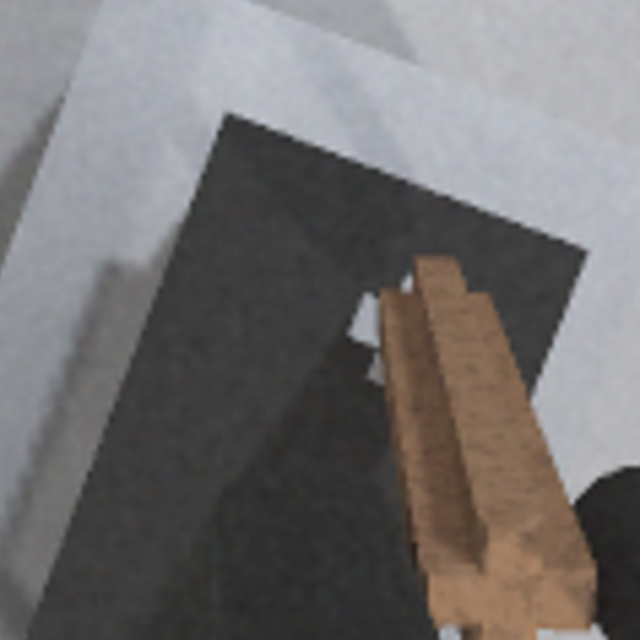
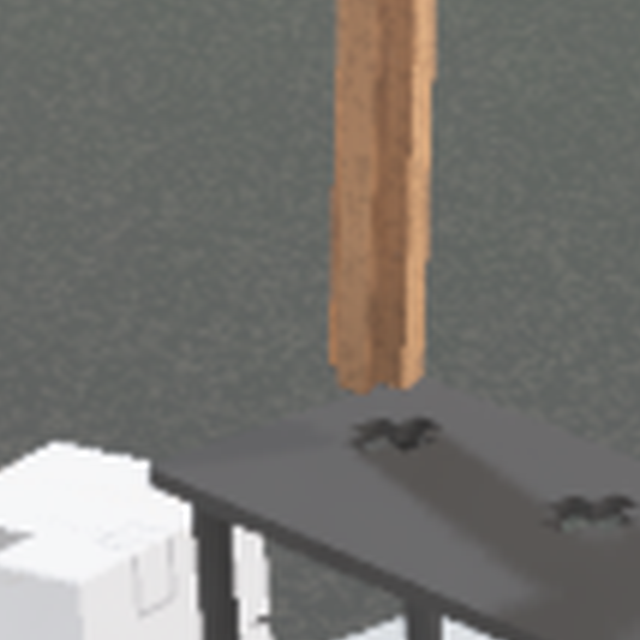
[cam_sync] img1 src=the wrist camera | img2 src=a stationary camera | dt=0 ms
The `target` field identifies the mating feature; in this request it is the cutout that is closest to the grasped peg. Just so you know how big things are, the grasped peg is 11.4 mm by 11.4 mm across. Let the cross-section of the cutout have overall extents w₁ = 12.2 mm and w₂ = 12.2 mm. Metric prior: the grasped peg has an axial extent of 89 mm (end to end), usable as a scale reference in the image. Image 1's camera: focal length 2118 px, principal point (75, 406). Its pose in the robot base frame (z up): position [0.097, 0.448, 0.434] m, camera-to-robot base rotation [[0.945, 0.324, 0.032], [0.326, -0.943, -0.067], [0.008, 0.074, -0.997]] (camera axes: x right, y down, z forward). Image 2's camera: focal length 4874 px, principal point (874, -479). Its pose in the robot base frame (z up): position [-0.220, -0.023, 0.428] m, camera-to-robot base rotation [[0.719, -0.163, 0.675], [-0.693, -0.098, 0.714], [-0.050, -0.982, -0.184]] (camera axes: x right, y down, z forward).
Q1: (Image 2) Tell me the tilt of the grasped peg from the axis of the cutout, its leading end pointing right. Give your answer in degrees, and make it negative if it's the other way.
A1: -5
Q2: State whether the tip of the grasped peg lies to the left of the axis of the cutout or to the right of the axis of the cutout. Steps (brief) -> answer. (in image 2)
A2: Leading end at (375, 374), cutout at (393, 434)
Gap along the axis ≈ 7.2 mm
Pushed straight in, it lands at (379, 428)
Its miss has a component of 13.6 px left
Scale that way ≈ 7.89 px/mm
Offset = 13.6 / 7.89 = 1.7 mm
Answer: left
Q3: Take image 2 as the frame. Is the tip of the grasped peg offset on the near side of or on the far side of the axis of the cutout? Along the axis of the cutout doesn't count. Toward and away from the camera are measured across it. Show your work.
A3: Leading end at (375, 374), cutout at (393, 434)
Gap along the axis ≈ 7.2 mm
Pushed straight in, it lands at (379, 428)
Its miss has a component of 7.5 px to the far side
Scale that way ≈ 2.82 px/mm
Offset = 7.5 / 2.82 = 2.7 mm
Answer: far side
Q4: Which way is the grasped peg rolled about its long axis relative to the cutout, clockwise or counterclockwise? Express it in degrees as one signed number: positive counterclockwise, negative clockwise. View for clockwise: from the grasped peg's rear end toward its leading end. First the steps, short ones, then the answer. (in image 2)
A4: Across its leading end, its midline runs from (342, 362) to (408, 386)
Matched to the cutout, that would run from (351, 357) to (399, 391)
So it's rolled about 20° counterclockwise
Answer: 20
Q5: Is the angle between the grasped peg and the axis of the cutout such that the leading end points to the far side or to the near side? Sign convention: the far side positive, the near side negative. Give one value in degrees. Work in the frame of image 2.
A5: 12
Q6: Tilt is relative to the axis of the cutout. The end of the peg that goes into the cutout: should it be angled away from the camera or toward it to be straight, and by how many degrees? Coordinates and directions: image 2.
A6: Toward the camera, 12°
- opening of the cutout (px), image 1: (408, 334)
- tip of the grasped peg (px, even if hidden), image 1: (431, 309)
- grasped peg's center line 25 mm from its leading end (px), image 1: (446, 365)
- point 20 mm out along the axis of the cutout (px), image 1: (441, 342)
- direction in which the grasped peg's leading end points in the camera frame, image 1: [0.11, -0.26, 0.96]
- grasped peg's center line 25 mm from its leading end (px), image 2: (380, 202)
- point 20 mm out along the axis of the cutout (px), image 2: (382, 284)
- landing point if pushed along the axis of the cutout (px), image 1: (420, 307)
